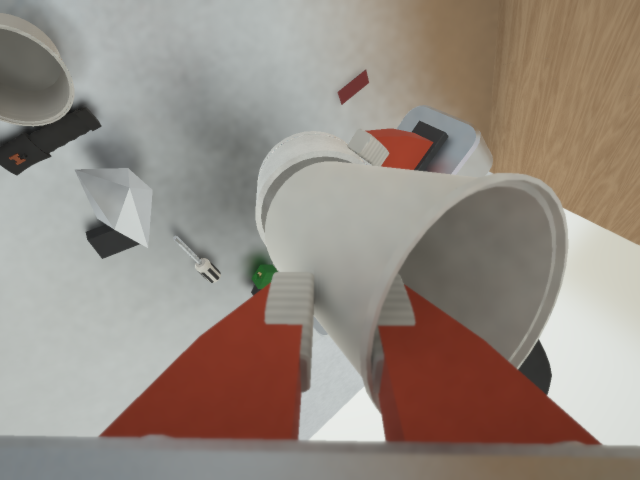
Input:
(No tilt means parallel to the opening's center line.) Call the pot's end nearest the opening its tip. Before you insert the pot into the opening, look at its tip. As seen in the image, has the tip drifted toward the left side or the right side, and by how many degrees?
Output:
The left side, 20 degrees

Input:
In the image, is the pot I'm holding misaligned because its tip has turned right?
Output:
No

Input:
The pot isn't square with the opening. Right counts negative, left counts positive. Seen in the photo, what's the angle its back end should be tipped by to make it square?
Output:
20°

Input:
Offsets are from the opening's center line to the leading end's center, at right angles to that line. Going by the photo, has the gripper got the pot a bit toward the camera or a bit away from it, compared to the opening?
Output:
A bit toward the camera, 2.7 mm.

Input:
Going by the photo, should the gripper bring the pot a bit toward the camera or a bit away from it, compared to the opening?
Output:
A bit away from the camera, 2.7 mm.

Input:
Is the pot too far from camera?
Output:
No

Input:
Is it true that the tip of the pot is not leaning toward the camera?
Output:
Yes

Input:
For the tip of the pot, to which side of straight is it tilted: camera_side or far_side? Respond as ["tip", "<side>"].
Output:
["tip", "far_side"]
